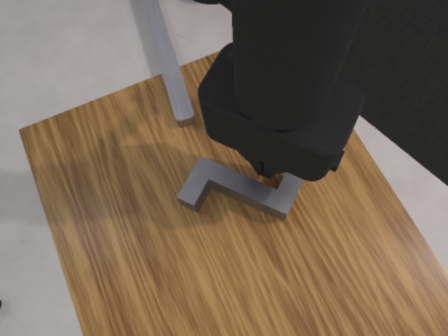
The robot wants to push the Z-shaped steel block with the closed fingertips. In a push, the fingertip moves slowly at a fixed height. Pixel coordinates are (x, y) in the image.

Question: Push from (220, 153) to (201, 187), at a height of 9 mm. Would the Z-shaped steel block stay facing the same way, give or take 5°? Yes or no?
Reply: No
